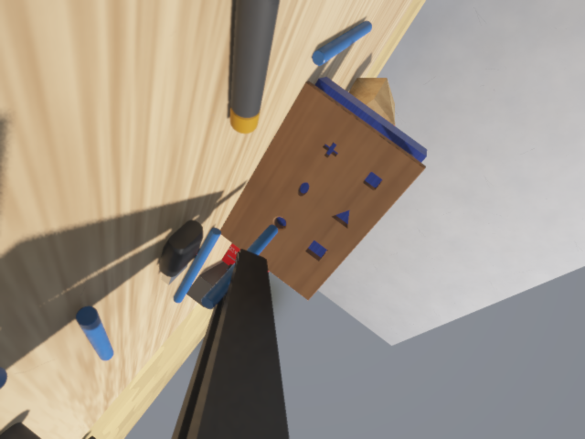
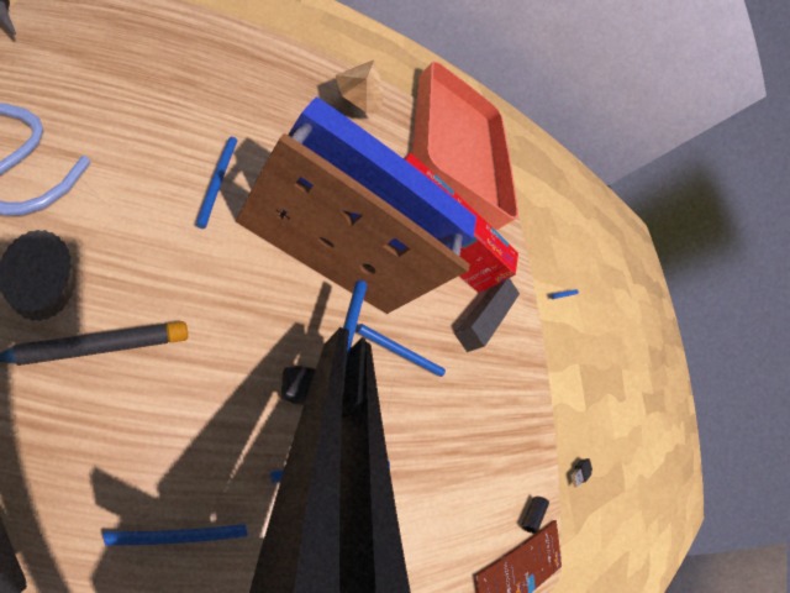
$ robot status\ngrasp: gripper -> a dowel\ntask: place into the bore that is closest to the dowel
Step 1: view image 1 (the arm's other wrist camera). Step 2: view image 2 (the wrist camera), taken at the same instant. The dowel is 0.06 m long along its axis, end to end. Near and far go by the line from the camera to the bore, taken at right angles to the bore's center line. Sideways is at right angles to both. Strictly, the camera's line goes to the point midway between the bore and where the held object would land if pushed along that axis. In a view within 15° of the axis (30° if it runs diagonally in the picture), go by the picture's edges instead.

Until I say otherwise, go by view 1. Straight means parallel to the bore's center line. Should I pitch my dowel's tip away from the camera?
Yes.
